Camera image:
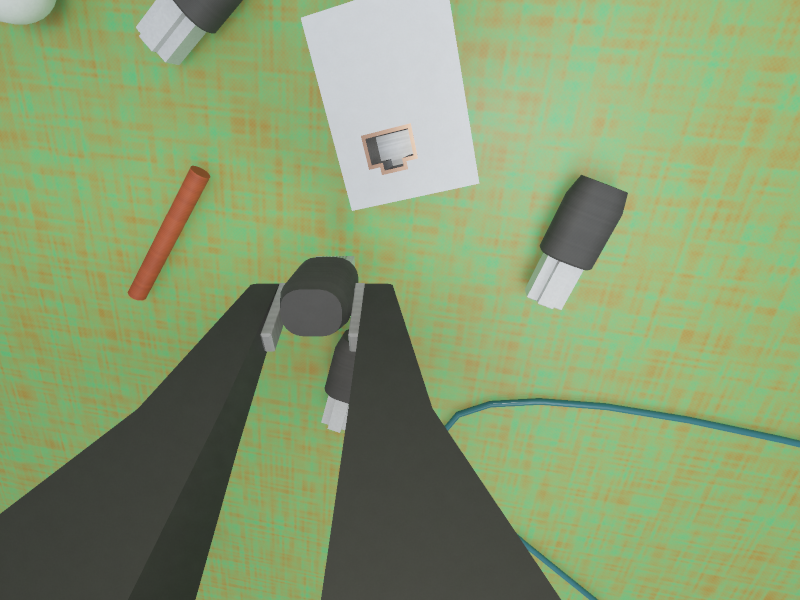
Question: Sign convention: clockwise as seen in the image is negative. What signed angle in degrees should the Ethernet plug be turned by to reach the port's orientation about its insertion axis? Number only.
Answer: 13
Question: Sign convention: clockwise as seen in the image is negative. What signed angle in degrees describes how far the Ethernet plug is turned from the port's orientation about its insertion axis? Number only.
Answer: -13
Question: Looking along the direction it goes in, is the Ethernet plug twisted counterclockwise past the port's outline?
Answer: No.
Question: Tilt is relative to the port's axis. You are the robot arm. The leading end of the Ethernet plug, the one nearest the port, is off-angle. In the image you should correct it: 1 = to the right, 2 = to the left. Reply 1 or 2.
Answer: 1
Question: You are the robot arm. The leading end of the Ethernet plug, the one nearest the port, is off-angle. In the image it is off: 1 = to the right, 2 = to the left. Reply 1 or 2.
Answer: 2
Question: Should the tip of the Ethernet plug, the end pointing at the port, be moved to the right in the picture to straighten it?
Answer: Yes
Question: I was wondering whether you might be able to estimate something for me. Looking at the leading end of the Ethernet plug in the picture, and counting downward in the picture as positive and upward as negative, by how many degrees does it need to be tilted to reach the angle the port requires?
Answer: -2°
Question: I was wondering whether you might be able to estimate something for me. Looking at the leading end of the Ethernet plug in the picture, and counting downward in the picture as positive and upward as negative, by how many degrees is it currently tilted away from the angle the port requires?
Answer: +2°
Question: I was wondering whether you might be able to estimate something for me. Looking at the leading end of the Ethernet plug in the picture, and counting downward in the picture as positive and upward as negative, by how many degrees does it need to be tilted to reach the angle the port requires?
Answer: -2°
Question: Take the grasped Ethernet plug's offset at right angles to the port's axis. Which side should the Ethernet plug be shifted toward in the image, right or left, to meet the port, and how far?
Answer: Right, 16.1 mm
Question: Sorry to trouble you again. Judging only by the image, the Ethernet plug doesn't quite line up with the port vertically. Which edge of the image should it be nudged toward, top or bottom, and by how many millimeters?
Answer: Top, 34.1 mm
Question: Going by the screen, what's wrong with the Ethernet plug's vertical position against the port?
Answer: It's low
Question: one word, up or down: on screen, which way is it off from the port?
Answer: down
